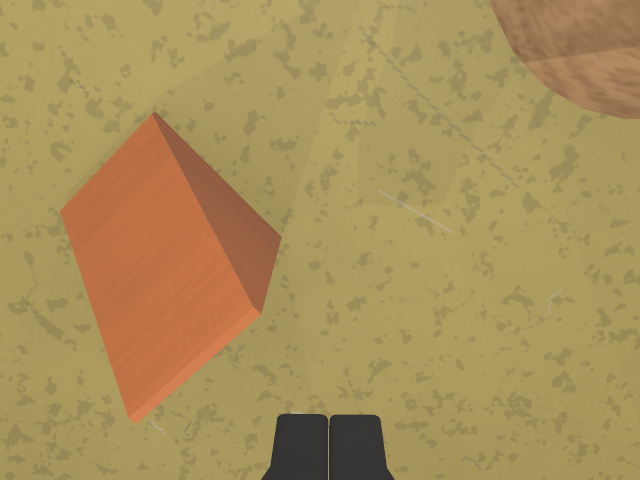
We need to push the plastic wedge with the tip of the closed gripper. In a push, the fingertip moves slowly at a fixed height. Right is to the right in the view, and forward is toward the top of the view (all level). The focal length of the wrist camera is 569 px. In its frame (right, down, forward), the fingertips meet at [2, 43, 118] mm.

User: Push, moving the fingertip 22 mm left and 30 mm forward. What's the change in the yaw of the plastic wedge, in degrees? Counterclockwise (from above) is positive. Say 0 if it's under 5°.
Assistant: 22
